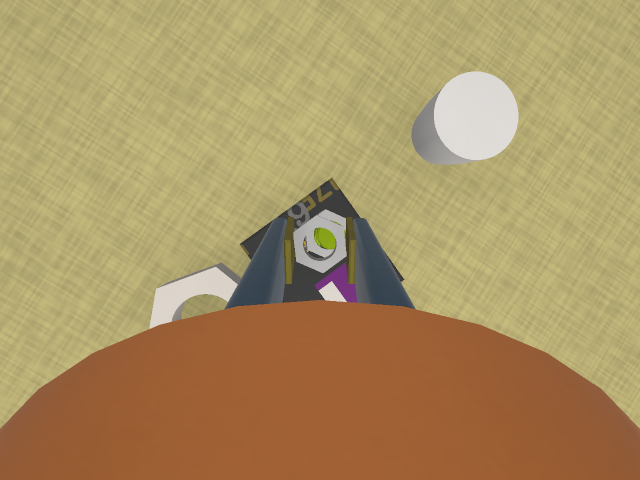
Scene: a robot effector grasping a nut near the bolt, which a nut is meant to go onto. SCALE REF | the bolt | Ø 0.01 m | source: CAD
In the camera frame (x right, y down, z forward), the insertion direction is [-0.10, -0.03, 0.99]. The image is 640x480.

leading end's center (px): (319, 242)
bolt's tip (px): (331, 235)
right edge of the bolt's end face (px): (345, 235)
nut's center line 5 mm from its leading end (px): (319, 243)
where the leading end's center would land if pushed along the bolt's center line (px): (318, 242)

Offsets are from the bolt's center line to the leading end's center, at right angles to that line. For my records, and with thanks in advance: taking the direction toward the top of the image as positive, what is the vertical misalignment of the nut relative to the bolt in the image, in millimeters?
-2 mm

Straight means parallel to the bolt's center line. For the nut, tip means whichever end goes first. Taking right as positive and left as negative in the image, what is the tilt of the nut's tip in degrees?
6°

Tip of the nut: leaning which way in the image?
Right

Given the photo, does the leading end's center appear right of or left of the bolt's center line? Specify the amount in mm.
4 mm left

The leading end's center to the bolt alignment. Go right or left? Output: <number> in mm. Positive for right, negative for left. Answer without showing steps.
+4
